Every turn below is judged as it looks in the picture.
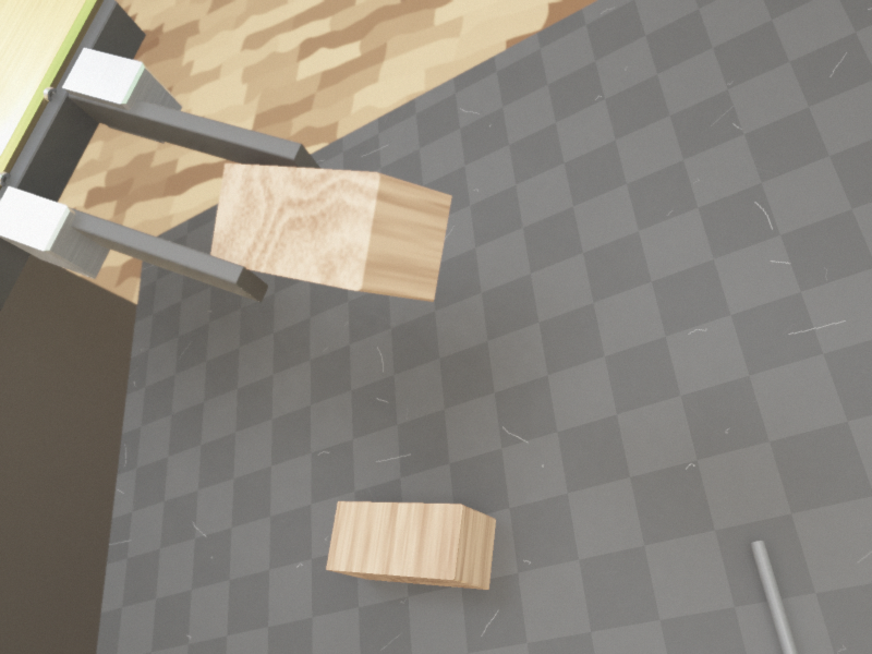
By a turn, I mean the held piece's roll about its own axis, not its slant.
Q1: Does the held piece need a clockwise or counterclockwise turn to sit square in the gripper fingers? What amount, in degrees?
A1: 19 deg clockwise
